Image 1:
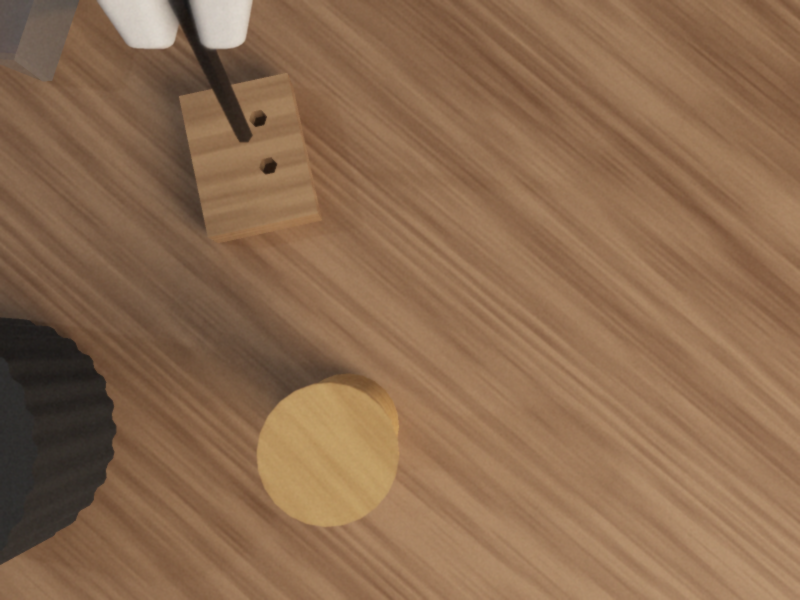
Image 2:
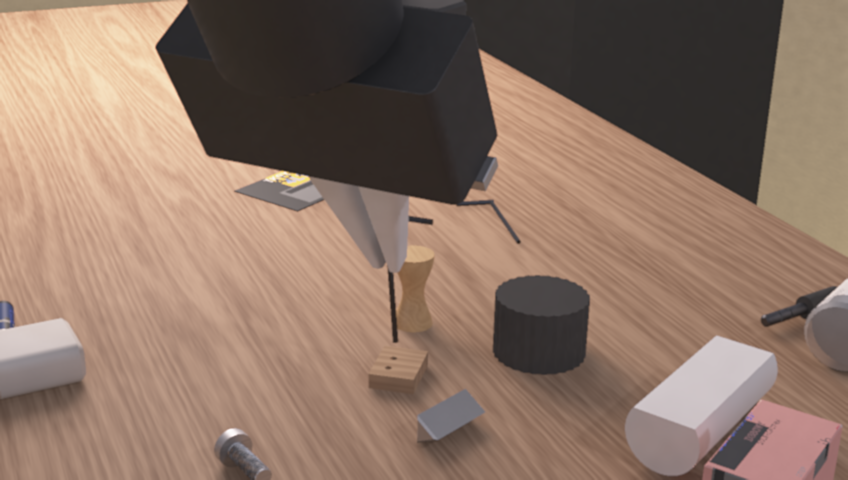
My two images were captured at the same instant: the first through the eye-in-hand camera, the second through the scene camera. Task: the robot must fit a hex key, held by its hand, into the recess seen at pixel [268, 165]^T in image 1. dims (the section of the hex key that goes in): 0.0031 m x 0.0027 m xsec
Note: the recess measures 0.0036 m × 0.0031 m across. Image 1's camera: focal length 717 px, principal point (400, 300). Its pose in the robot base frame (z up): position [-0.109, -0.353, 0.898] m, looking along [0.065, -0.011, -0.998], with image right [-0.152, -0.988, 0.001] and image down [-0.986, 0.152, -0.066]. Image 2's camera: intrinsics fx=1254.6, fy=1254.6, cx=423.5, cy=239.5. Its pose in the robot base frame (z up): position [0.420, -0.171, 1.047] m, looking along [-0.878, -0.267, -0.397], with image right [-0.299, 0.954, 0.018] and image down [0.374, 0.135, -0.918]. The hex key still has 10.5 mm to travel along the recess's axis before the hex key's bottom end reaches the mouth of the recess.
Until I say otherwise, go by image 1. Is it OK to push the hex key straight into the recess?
No. Swing the hex key's top 3.1 degrees to the left and 2.9 degrees toward the bottom of the picture, pivoting on its lower end. Roll it 12.5 degrees anticlockwise, as seen from its top. Shift the hex key 2 mm to the right and 3 mm toward the bottom of the picture. Then slide it straight in.
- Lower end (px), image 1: (244, 135)
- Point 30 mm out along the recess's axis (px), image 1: (231, 115)
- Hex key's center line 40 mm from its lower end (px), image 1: (191, 22)
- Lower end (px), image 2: (395, 342)
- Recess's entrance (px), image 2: (393, 358)
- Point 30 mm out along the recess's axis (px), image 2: (394, 300)
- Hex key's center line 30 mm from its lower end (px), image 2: (391, 284)
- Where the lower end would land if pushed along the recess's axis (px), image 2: (395, 361)
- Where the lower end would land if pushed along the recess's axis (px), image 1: (256, 151)
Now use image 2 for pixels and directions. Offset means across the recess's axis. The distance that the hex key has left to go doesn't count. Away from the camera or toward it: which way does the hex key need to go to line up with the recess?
away
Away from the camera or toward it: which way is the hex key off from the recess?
toward
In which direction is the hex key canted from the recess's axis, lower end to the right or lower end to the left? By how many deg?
Right, 4.1 degrees
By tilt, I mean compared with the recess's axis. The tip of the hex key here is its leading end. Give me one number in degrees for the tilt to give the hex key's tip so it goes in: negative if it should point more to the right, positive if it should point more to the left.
+4.1°
